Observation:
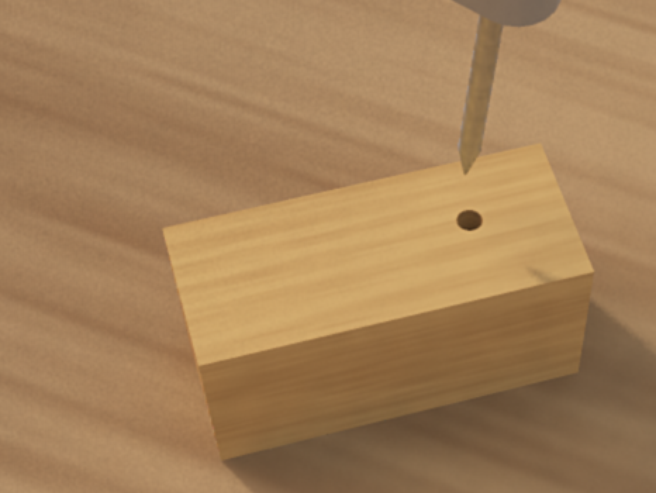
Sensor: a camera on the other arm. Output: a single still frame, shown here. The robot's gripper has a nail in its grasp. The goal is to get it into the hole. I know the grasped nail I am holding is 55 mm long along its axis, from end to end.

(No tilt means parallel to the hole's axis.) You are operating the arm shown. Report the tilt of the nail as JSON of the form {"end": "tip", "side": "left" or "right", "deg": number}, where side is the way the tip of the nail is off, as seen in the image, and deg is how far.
{"end": "tip", "side": "left", "deg": 6}

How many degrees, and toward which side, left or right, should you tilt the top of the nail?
6 degrees, left

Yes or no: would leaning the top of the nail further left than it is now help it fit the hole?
yes

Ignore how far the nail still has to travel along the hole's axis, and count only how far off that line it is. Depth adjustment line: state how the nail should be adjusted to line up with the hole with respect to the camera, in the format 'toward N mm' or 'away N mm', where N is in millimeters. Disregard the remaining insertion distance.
toward 1 mm

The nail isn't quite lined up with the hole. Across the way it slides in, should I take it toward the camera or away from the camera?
toward

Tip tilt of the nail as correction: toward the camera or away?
As correction, the tip should be tilted 6° away from the camera.

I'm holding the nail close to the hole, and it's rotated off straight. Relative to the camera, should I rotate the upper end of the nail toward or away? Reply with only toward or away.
toward

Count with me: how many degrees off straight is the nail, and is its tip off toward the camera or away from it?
6 degrees, toward the camera.

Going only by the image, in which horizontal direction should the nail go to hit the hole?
Rightward
